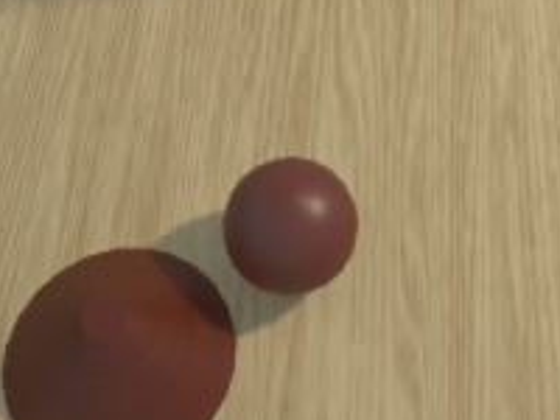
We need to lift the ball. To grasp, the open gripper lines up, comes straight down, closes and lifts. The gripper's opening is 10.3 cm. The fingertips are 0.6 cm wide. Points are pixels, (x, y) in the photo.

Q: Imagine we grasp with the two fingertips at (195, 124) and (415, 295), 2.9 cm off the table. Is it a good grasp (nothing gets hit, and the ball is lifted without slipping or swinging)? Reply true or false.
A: true
